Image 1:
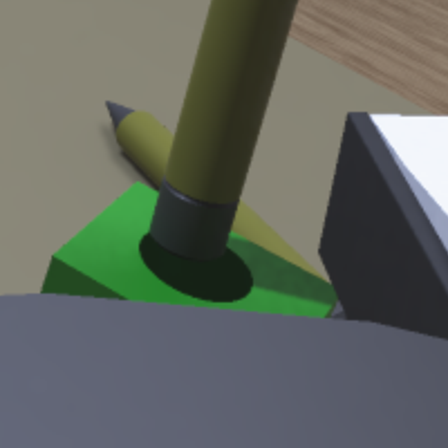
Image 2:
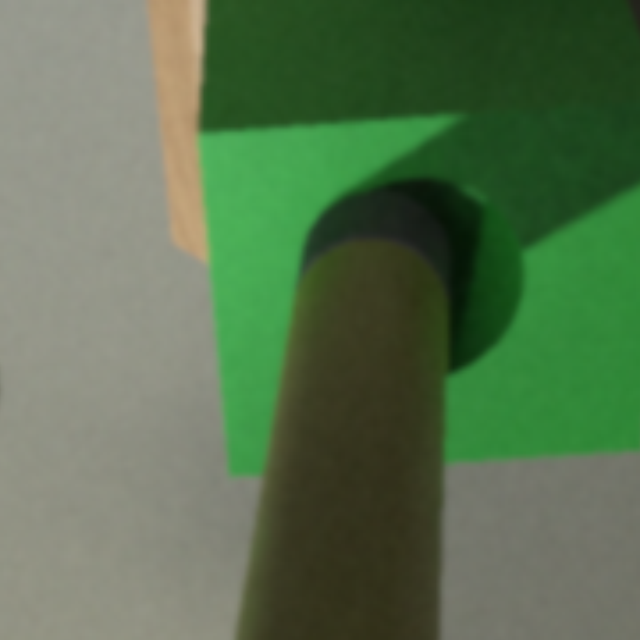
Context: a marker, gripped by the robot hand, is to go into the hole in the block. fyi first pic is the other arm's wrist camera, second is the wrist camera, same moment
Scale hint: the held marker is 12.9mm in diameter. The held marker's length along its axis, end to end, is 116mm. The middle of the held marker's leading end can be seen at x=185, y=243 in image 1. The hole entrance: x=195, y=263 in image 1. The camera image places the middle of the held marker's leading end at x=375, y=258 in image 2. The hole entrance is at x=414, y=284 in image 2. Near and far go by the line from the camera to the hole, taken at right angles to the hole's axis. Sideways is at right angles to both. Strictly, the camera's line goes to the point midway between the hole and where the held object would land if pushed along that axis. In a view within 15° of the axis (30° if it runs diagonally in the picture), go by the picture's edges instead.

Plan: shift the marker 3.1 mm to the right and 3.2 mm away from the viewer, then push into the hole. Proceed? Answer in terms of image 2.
No. Tilt the marker's tail end 4.4° to the right and 3.4° away from the viewer, pivoting on its leading end. Then make that move, and guide it straight in.
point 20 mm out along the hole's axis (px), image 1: x=233, y=163
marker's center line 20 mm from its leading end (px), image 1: x=215, y=138
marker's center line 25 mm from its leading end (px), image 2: x=362, y=387
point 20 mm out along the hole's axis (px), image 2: x=428, y=396
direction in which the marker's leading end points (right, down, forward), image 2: [0.10, -0.62, 0.78]
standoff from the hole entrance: 0.7 mm
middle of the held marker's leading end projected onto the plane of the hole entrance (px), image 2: x=375, y=255
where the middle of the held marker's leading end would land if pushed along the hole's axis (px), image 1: x=184, y=246
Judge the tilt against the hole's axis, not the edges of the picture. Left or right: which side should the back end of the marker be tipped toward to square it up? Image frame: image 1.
Right
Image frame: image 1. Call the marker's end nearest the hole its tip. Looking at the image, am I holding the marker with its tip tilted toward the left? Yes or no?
No
